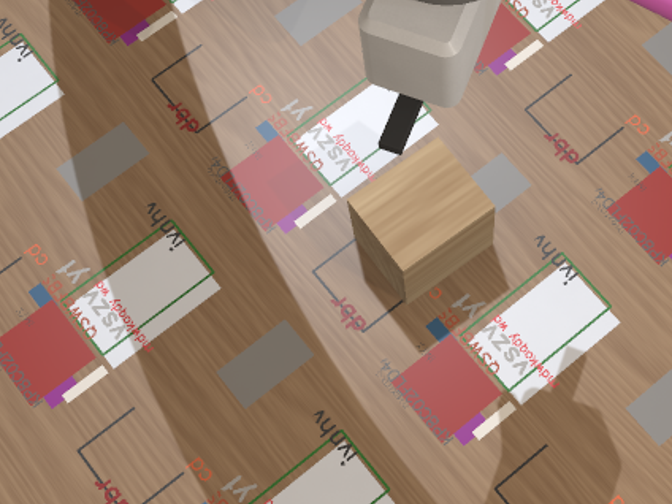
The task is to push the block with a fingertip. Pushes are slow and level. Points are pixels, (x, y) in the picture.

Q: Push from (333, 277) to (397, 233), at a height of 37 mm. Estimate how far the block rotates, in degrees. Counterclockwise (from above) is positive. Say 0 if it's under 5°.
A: 0
